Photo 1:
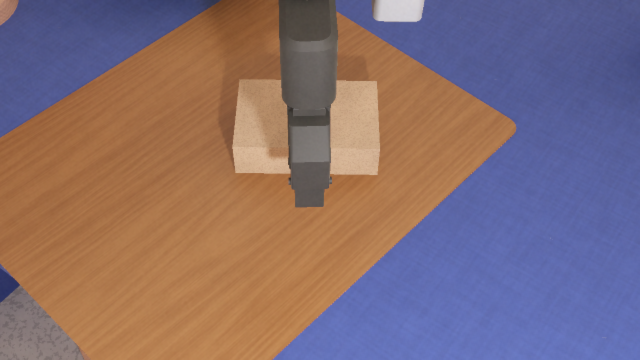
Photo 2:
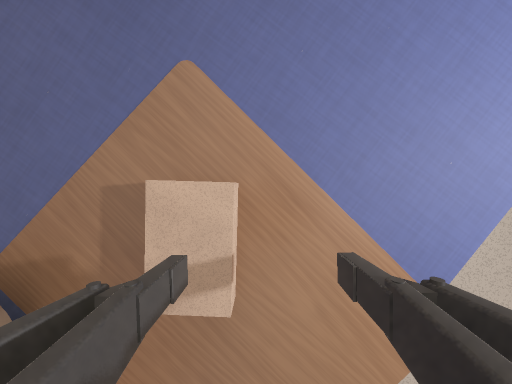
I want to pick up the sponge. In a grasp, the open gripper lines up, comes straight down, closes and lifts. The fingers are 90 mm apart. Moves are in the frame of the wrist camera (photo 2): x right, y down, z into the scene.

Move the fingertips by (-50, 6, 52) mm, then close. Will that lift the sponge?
Yes.

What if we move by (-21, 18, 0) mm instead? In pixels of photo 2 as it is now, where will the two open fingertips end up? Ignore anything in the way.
(153, 299) and (302, 298)

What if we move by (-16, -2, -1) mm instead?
(160, 267) and (310, 264)

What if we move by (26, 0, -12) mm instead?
(228, 278) and (395, 275)

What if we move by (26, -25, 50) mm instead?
(238, 217) and (343, 215)
